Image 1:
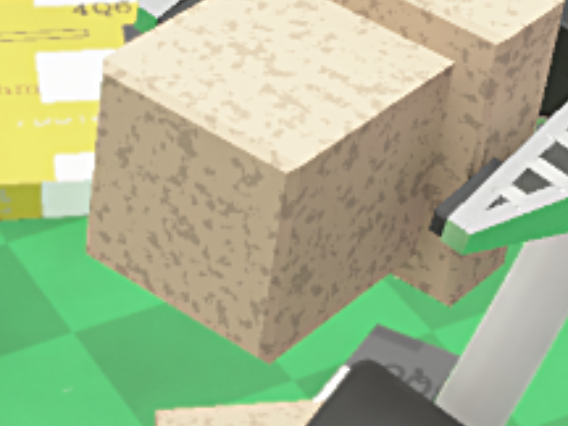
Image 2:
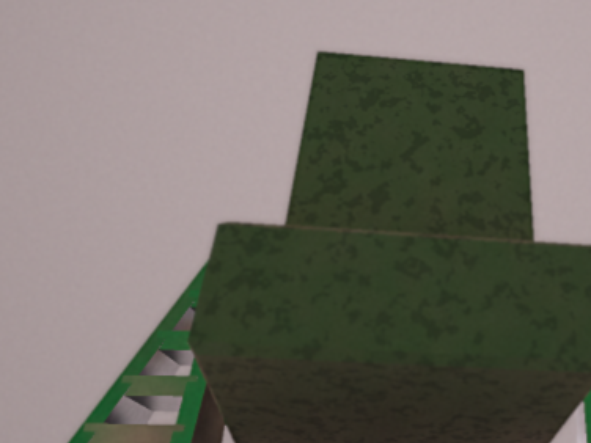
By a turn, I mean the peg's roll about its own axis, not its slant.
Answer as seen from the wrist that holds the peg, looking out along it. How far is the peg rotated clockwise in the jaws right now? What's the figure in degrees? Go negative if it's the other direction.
8.9

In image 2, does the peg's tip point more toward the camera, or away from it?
Away

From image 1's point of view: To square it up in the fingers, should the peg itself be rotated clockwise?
Yes

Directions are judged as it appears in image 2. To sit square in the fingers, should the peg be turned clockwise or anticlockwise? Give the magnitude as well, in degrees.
8.9 deg anticlockwise
